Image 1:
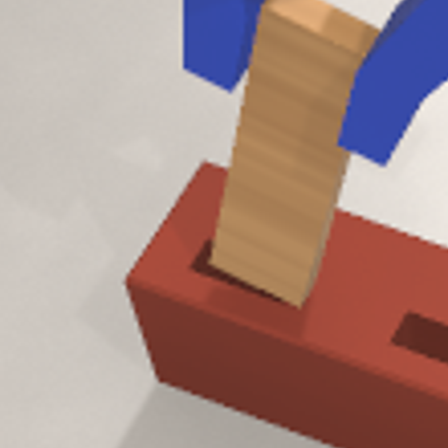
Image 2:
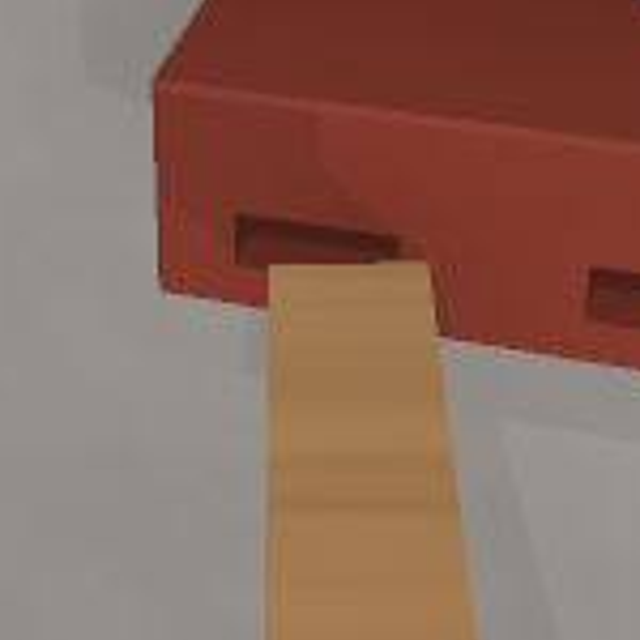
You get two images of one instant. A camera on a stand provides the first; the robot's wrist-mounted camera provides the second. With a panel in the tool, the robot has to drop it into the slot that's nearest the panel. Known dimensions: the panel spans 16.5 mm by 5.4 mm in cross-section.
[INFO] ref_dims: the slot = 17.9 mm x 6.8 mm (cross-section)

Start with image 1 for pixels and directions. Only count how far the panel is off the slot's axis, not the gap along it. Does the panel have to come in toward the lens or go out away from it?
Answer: out

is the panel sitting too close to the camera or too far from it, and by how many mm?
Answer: too close to the camera, 4 mm

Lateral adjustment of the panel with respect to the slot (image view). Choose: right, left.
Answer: Left

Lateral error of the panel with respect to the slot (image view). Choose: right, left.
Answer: Right

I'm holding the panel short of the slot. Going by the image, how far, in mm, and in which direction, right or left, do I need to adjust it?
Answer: 3 mm, left

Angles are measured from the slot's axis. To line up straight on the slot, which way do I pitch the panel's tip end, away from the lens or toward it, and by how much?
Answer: Toward the lens, 8°

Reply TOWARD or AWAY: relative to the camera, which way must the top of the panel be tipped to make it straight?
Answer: AWAY

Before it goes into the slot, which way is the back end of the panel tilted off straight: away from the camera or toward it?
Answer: The back end is tilted 8° toward the camera.

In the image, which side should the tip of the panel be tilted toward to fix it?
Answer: Right

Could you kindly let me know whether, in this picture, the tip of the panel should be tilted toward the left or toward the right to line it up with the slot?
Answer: The tip should be tilted toward the right.
